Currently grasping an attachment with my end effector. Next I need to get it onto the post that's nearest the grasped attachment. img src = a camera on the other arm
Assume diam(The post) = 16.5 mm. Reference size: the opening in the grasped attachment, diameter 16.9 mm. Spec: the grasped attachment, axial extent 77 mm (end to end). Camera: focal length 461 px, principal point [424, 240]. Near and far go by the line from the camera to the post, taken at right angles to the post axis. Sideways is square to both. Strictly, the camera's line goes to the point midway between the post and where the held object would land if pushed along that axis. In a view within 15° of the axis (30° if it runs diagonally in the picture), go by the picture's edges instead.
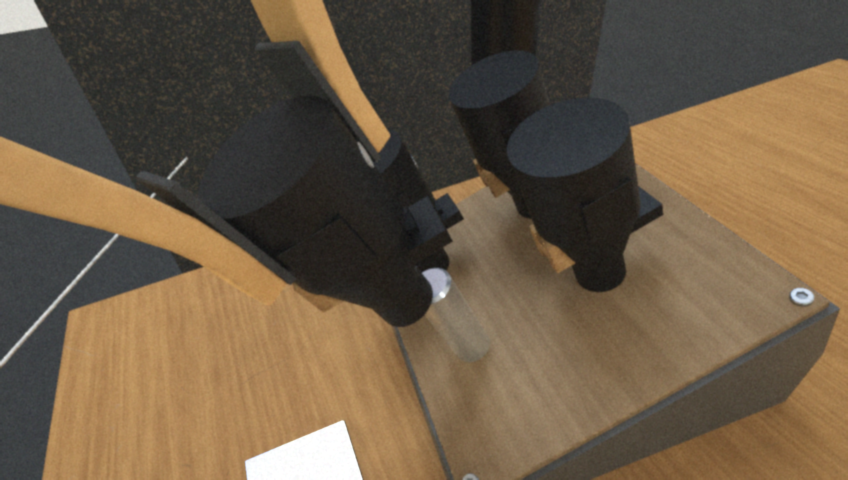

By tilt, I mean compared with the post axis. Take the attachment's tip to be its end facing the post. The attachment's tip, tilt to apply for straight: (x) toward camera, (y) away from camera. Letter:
x
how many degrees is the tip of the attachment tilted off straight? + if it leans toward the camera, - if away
-4.5°
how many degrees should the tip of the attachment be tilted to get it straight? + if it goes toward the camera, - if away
+4.5°
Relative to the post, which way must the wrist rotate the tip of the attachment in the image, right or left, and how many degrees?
Left, 3.3 degrees
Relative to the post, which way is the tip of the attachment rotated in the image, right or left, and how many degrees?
Right, 3.3 degrees
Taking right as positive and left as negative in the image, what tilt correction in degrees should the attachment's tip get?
-3.3°
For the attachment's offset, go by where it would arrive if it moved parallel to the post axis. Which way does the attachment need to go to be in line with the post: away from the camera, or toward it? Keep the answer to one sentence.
It needs to go away from the camera.
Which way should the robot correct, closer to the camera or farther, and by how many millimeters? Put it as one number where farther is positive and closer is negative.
+3.3 mm
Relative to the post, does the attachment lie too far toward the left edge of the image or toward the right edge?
It lies too far toward the left edge.
